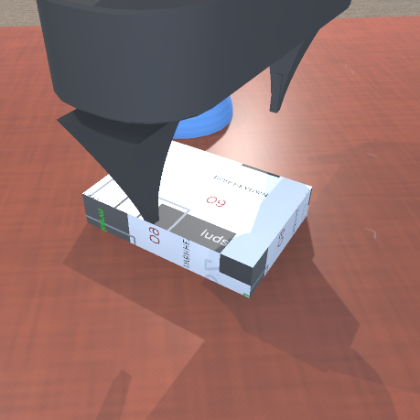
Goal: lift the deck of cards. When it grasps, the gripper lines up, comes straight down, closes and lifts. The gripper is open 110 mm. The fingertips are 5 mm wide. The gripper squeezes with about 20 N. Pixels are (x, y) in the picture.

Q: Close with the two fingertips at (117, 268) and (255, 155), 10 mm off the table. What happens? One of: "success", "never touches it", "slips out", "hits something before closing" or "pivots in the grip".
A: success
